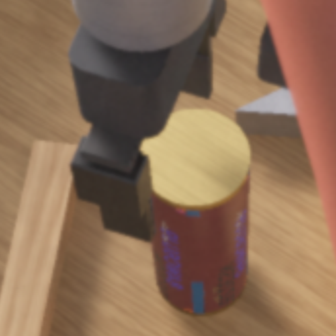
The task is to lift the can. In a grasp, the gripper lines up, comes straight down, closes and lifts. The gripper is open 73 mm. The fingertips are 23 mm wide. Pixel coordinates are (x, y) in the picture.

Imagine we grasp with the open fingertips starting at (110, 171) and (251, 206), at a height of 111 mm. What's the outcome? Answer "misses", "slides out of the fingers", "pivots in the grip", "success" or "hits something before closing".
success
